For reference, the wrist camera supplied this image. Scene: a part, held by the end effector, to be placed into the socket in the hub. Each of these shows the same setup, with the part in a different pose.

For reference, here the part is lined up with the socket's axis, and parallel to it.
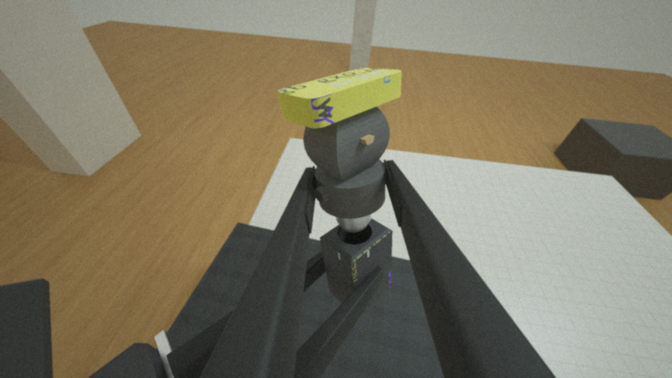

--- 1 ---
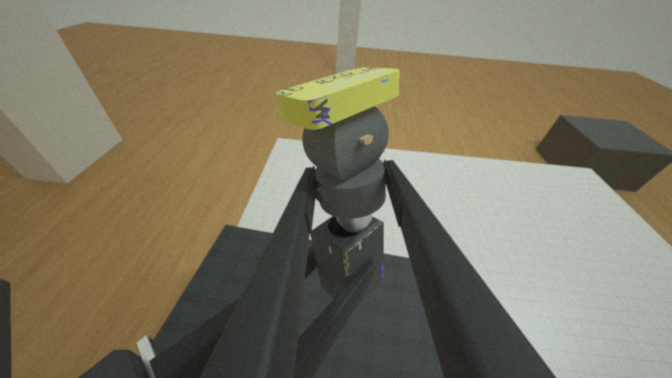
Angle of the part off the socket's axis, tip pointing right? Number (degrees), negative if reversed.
1
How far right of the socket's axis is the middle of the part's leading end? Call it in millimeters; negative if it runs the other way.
6.2

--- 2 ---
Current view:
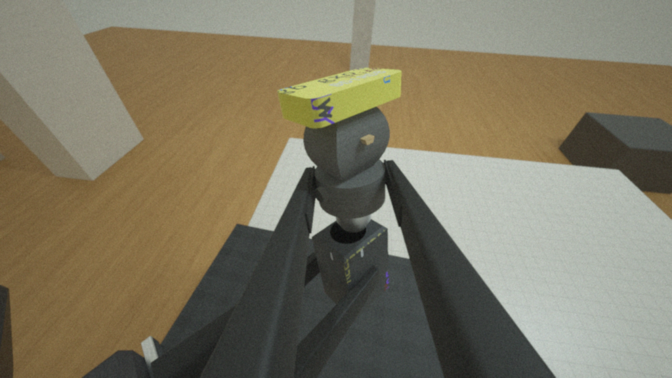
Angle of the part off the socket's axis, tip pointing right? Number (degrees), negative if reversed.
-1
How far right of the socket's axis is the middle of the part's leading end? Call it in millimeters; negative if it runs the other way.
4.2

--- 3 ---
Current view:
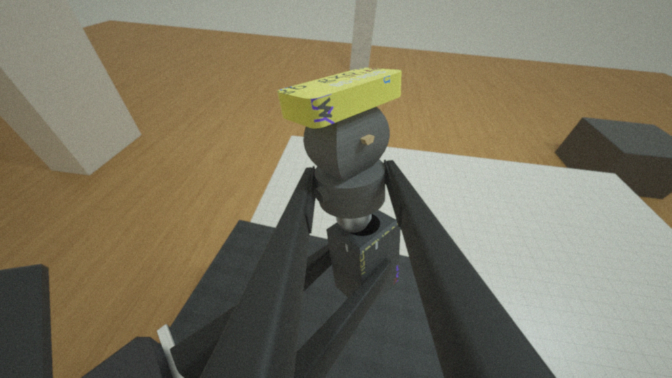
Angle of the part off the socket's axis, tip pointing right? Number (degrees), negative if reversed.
0
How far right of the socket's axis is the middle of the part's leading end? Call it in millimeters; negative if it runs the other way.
-5.2

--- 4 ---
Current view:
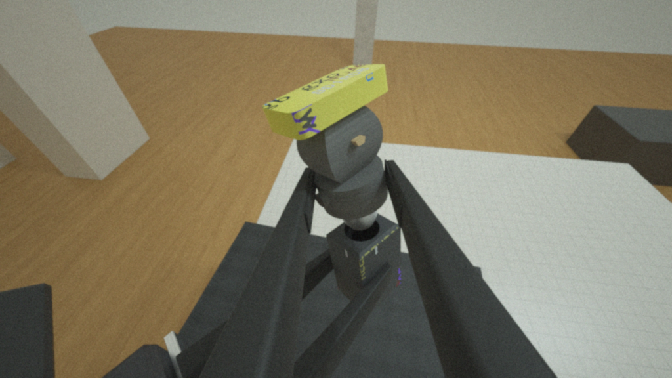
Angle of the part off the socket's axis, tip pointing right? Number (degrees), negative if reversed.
6
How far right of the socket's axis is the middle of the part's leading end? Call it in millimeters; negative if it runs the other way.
0.3

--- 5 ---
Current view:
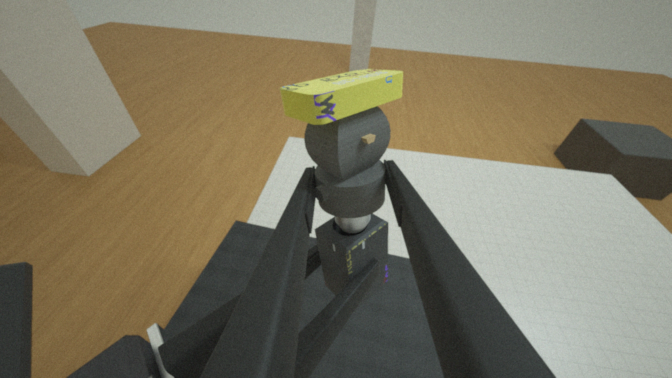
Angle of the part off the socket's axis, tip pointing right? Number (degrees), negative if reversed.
-1
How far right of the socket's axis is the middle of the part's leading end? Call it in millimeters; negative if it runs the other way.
1.8

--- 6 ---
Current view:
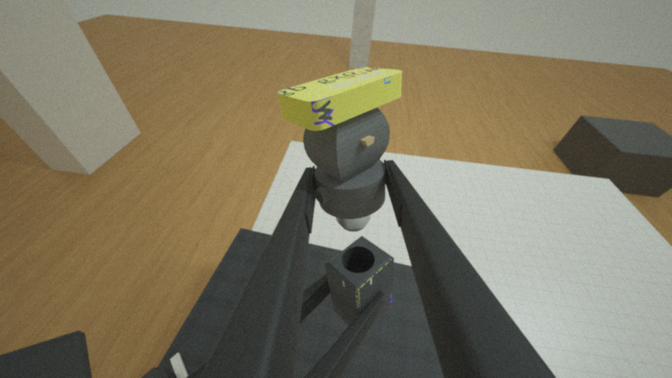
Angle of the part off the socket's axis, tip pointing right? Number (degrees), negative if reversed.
0
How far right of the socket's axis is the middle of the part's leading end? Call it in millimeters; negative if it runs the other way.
-0.8

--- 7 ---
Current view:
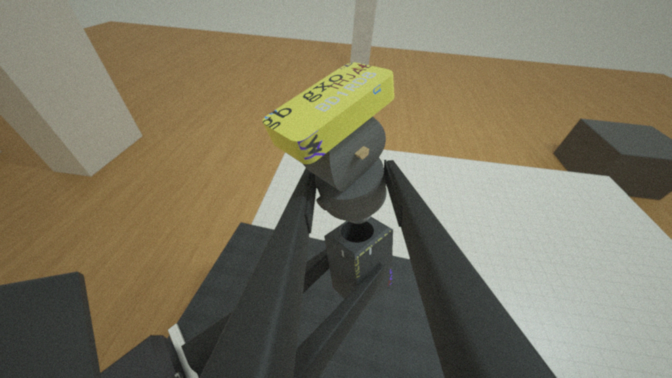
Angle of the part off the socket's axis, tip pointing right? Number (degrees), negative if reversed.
6
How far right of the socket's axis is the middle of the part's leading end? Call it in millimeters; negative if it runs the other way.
1.9
